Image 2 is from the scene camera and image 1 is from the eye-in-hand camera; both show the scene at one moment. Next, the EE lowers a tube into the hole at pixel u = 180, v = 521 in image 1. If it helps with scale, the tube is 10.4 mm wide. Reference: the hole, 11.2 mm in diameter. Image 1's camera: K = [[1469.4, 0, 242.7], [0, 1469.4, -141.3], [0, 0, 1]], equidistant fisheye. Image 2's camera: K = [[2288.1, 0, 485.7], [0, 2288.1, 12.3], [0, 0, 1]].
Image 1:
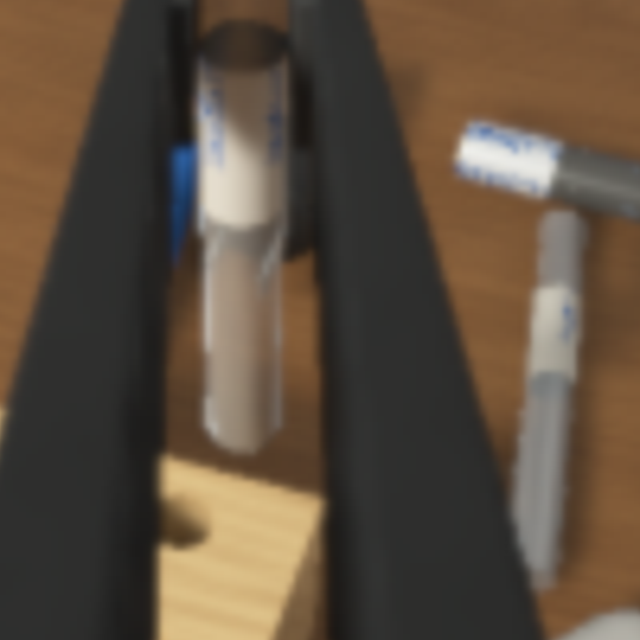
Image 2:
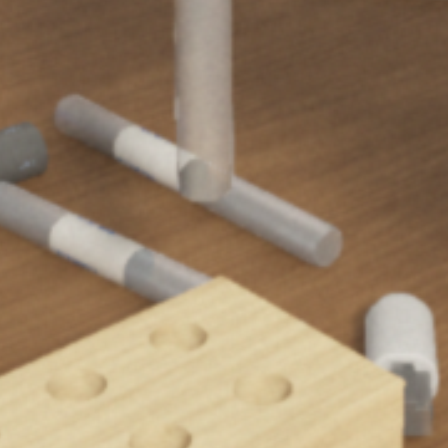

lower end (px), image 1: x=243, y=427
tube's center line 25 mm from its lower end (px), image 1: x=243, y=321
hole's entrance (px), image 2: x=178, y=337
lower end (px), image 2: x=204, y=190
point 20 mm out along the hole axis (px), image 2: x=176, y=245
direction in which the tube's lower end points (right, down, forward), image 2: [-0.04, 0.91, 0.41]
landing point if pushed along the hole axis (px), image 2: x=206, y=312
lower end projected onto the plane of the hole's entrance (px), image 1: x=243, y=521
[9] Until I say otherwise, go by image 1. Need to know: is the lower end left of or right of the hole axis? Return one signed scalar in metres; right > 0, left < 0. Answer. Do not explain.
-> +0.010
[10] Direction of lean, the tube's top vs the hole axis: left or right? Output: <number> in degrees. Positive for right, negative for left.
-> 0
